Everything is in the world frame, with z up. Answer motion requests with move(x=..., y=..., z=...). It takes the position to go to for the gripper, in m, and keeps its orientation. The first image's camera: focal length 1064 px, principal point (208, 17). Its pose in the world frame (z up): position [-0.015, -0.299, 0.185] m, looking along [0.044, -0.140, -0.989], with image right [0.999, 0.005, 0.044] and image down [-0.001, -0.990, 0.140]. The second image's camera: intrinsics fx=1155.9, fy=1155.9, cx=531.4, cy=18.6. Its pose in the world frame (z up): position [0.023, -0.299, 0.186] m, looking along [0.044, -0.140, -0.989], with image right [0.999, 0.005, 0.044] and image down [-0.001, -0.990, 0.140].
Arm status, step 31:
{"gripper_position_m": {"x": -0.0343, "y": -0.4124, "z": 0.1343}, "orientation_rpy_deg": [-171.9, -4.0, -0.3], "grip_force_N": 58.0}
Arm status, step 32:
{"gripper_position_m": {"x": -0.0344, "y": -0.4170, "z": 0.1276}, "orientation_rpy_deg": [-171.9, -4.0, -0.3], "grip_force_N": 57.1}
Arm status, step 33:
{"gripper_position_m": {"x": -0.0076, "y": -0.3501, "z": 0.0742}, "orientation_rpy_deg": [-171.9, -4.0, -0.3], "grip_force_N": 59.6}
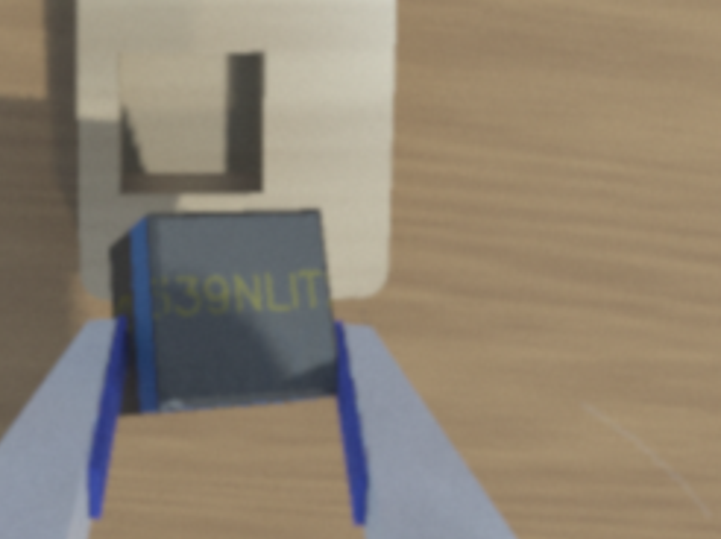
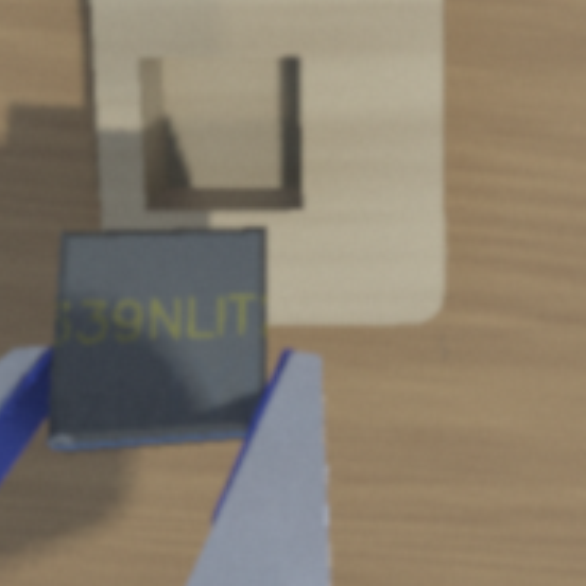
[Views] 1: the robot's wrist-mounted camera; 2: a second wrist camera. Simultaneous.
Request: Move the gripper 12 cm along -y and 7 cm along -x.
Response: move(x=-0.0776, y=-0.4701, z=0.0742)

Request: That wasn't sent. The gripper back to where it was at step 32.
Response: move(x=-0.0344, y=-0.4170, z=0.1276)
